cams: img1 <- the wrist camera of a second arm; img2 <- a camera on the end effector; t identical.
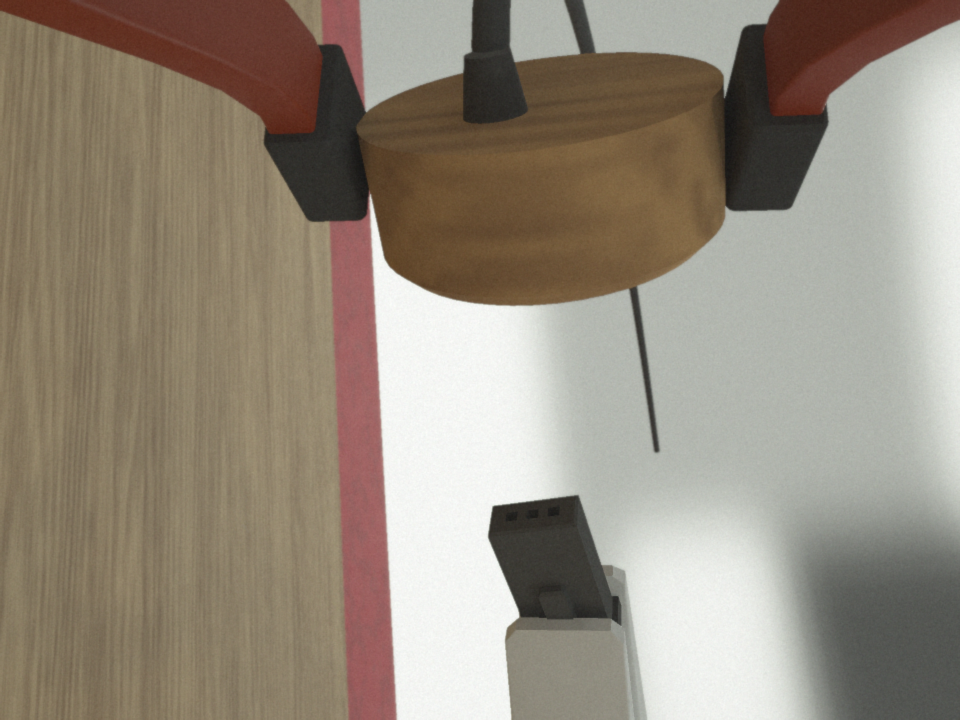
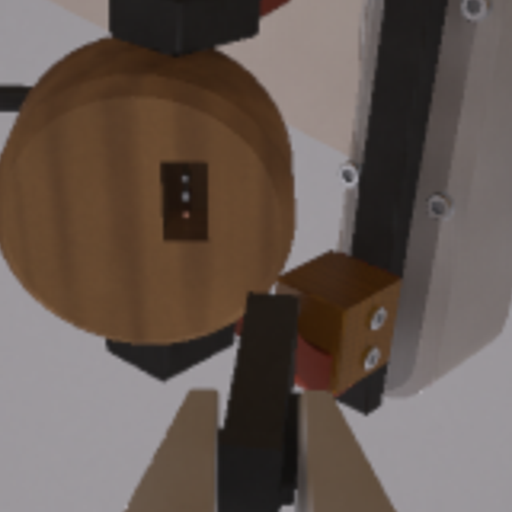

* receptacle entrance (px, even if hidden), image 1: [515, 259]
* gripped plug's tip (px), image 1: [532, 514]
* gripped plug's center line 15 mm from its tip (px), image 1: [563, 598]
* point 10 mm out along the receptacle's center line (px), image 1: [525, 338]
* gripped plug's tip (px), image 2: [272, 331]
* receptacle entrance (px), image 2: [184, 202]
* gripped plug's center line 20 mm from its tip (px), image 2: [249, 485]
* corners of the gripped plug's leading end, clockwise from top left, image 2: [248, 289], [299, 293], [295, 370], [248, 365]
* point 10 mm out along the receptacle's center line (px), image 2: [180, 244]
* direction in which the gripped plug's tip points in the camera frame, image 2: [0.16, -0.67, 0.72]
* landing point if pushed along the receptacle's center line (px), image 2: [269, 201]
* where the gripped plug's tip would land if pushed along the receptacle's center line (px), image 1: [501, 301]

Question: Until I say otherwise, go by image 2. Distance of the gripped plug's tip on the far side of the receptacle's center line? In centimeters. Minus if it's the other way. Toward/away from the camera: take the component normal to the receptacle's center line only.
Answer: -0.06

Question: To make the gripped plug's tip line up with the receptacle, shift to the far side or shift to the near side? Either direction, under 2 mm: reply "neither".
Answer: neither

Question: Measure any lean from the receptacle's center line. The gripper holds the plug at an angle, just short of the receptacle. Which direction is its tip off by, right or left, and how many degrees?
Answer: Right, 6 degrees

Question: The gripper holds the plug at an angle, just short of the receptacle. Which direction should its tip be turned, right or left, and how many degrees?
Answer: Left, 6 degrees

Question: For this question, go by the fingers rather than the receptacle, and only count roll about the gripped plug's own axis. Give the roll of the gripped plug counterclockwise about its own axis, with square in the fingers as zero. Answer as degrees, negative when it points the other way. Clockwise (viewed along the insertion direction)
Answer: 0

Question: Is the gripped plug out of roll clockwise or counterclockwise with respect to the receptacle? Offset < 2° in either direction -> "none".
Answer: none

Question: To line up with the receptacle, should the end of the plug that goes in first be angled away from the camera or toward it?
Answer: away

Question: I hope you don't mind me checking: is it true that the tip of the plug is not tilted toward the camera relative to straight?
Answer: No
